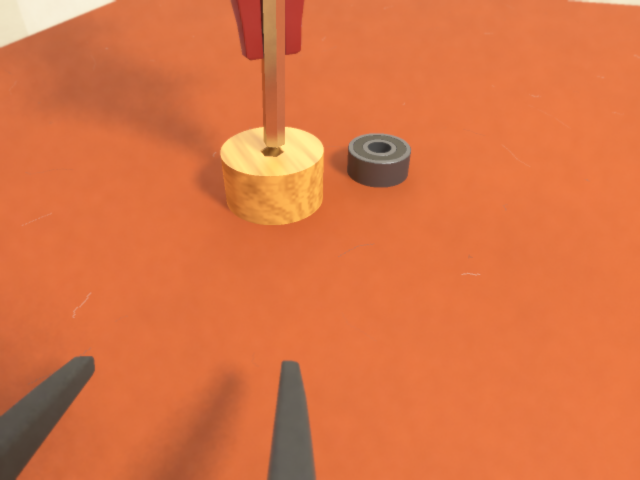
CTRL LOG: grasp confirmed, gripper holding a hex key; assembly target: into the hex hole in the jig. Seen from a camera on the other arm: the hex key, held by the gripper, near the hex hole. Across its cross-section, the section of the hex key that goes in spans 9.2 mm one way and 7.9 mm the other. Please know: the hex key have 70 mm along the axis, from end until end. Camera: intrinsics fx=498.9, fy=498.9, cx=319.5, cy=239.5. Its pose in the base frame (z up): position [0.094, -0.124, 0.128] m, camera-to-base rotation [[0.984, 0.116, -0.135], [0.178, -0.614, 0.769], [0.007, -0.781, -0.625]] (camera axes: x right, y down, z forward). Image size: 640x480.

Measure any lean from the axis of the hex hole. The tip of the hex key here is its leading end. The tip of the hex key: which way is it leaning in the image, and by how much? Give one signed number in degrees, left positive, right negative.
2.2°
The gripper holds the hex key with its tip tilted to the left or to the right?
The tip is tilted to the left.
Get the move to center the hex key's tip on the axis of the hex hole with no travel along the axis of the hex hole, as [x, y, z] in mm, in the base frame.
[-1.4, 1.0, 0.0]
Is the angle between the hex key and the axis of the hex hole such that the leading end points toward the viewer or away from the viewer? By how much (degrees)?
away, 0.8°
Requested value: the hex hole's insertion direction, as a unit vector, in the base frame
[0.00, 0.00, -1.00]
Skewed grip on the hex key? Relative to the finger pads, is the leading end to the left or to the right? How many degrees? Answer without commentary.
left, 1.8°
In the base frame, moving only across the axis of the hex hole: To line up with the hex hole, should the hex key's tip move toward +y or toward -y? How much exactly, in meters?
+y, 0.0010 m
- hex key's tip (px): (274, 143)
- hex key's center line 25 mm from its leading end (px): (273, 86)
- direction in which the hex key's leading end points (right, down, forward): [-0.05, 0.77, 0.63]
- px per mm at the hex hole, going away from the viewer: 1.1
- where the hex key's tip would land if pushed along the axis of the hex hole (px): (274, 152)
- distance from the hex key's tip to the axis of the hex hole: 0.0018 m
